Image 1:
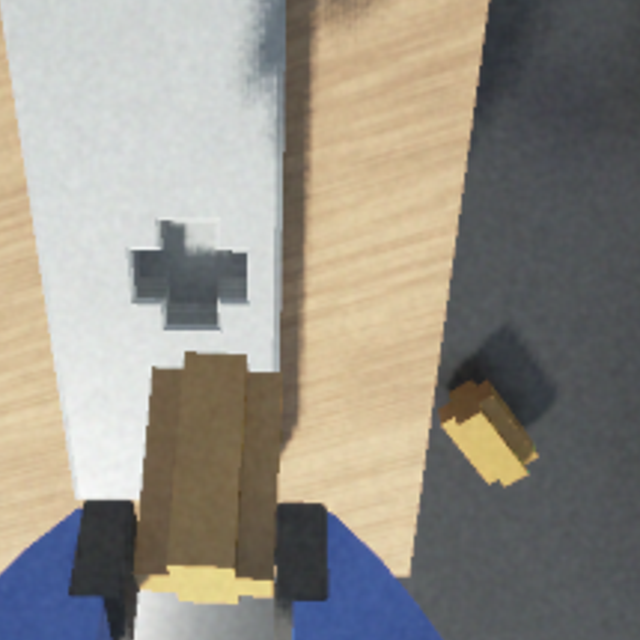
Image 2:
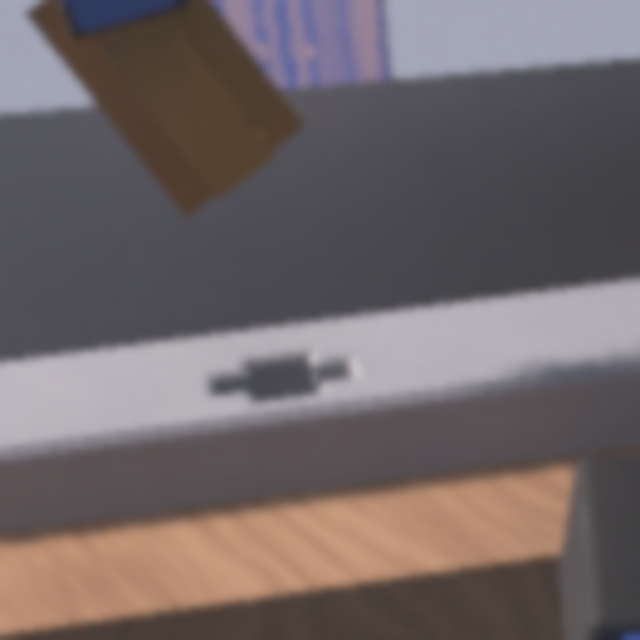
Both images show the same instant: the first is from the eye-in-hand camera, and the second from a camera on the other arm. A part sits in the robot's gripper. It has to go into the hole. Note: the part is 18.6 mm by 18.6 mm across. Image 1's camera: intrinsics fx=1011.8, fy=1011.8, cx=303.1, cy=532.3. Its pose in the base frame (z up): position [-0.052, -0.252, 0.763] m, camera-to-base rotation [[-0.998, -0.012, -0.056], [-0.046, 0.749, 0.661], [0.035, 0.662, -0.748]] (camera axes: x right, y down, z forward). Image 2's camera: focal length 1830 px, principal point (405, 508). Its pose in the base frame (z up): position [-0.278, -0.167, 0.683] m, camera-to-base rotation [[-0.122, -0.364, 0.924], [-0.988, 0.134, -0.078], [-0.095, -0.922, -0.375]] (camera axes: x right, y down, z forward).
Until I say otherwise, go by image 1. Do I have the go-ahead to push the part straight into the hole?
Not yet. Swing the part's rear end 31° nearer to the camera, pivoting on its tip. Move the part 6 mm to the left and 1 mm nearer to the camera. Then push it straight in.
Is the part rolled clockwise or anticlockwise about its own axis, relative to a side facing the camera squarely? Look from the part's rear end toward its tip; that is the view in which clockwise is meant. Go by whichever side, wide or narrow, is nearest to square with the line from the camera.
anticlockwise
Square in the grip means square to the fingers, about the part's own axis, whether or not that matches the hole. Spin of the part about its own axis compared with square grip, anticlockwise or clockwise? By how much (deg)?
0°
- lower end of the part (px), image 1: (219, 383)
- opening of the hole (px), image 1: (190, 277)
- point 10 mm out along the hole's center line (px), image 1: (187, 306)
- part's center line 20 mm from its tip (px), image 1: (210, 512)
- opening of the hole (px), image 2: (282, 375)
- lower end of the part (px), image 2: (244, 167)
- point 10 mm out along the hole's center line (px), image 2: (273, 303)
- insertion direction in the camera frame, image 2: [0.10, 0.92, 0.38]
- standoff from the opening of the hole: 29 mm
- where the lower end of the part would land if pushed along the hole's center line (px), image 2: (273, 389)
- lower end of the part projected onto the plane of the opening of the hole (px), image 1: (224, 286)
